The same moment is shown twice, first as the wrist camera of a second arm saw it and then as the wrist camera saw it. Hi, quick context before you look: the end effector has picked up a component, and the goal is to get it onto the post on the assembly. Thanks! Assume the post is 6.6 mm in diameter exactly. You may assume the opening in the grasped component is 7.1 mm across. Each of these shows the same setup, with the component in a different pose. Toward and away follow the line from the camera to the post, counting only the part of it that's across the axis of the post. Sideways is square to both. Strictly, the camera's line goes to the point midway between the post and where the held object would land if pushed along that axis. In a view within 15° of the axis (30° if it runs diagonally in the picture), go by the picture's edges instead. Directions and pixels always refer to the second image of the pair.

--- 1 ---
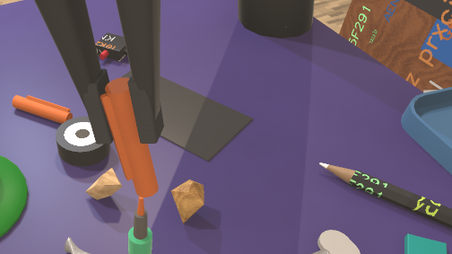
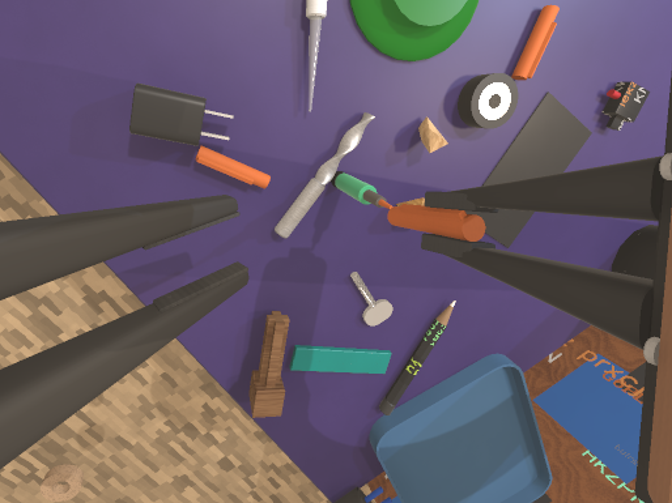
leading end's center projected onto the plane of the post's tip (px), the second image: [389, 212]

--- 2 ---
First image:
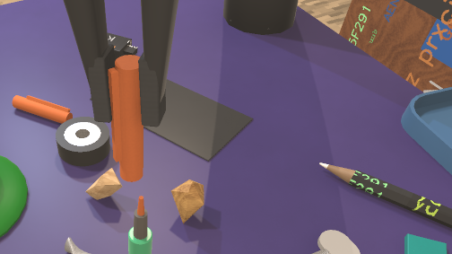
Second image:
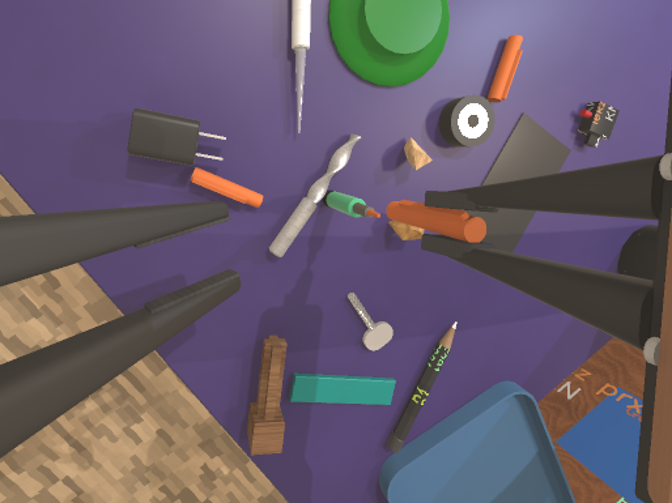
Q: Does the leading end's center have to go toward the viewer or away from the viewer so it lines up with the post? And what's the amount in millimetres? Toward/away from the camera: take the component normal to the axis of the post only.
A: toward, 0.7 mm
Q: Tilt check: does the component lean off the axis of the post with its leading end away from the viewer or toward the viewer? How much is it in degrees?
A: toward, 2°
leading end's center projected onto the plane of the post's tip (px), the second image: [383, 207]

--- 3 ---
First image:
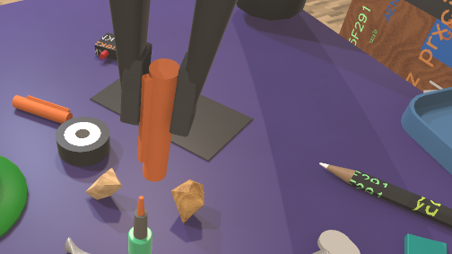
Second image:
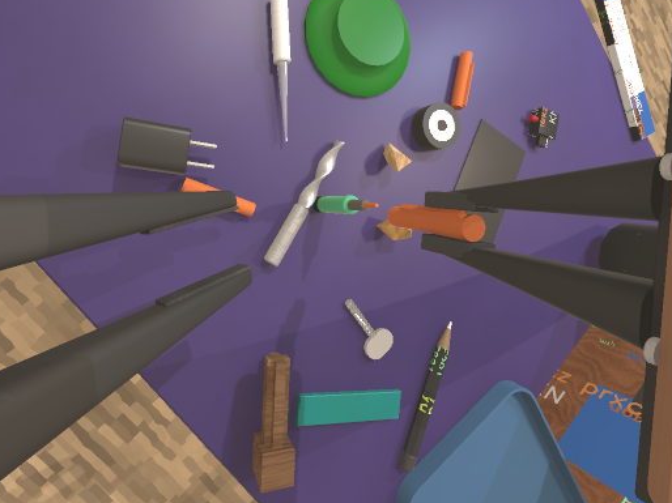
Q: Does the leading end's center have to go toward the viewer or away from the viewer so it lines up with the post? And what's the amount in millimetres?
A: toward, 0.4 mm
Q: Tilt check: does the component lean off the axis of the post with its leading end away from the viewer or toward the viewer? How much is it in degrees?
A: away, 6°
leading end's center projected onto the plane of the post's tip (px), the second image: [377, 214]

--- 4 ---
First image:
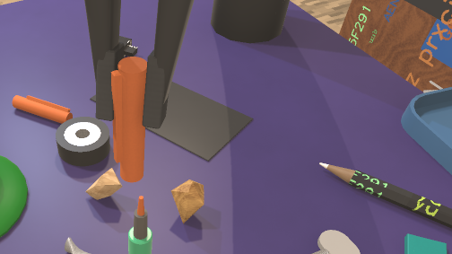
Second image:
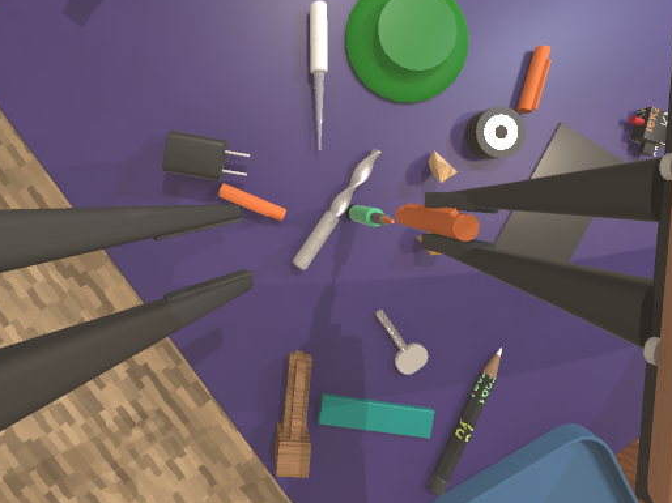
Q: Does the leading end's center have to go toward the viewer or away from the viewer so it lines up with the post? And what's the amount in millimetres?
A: toward, 0.1 mm
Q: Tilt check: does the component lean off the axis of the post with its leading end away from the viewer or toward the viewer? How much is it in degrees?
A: 0°
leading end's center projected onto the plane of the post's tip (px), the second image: [394, 213]

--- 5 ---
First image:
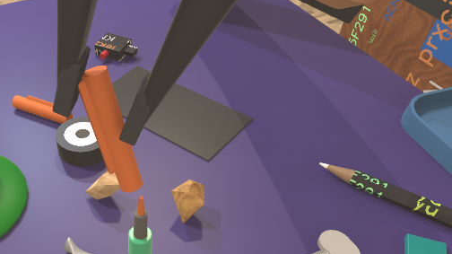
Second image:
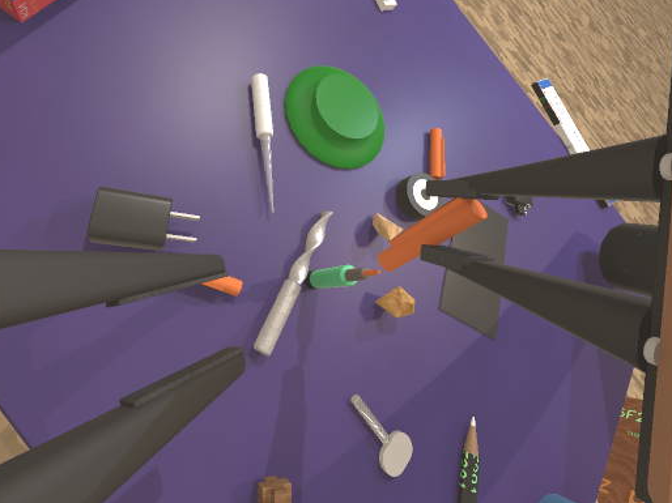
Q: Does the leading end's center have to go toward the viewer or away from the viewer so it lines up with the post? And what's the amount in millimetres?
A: away, 0.6 mm
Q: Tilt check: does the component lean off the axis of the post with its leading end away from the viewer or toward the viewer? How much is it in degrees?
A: toward, 11°
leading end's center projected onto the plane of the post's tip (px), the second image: [376, 263]
